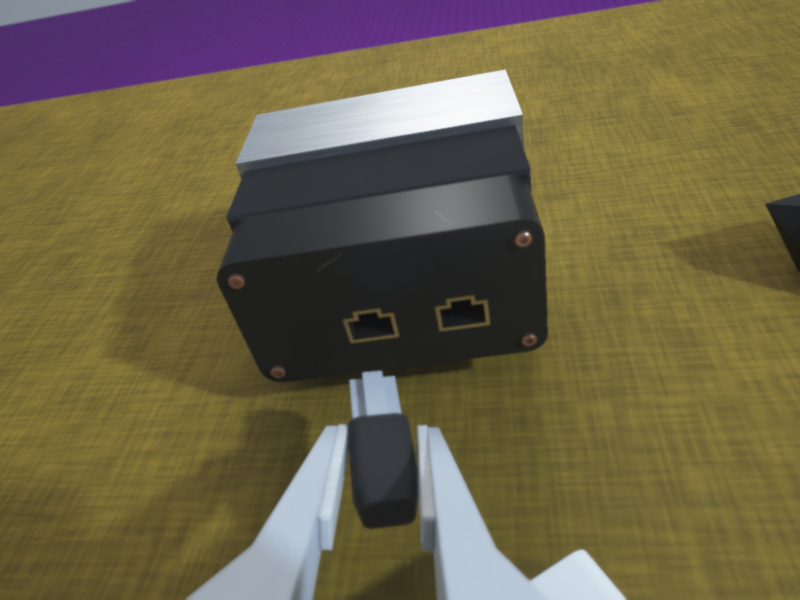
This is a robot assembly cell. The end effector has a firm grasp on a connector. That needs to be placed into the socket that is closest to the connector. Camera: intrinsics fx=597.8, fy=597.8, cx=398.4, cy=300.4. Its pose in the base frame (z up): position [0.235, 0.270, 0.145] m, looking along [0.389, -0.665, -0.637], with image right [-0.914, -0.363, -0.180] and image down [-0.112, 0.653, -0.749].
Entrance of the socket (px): (371, 328)
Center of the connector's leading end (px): (372, 386)
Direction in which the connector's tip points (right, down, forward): [-0.13, -0.59, 0.80]
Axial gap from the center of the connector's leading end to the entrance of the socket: 19.5 mm
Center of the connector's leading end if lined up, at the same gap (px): (368, 380)
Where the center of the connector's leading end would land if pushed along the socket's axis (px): (374, 334)
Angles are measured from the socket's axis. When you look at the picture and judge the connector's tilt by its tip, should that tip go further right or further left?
The tip should go further right.
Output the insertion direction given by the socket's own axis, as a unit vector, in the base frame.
[0.37, -0.93, 0.00]
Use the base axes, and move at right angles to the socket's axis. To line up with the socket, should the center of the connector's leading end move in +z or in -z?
+z
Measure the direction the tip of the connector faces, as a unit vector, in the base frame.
[0.49, -0.87, -0.04]
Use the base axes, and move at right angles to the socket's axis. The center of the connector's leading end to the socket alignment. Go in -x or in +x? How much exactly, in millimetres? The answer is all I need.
0.4 mm +x
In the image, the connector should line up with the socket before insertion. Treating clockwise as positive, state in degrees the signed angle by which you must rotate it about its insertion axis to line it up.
-11°
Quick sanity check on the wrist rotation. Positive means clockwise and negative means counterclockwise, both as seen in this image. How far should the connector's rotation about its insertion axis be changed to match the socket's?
-11°
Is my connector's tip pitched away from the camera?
Yes.
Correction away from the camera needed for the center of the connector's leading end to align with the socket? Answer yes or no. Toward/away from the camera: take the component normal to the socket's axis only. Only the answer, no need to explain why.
No
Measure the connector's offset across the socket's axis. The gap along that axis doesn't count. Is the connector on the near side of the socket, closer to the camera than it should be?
No
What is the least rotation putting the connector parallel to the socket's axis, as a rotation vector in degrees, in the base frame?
[-2, -1, -8]
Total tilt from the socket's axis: 8 degrees
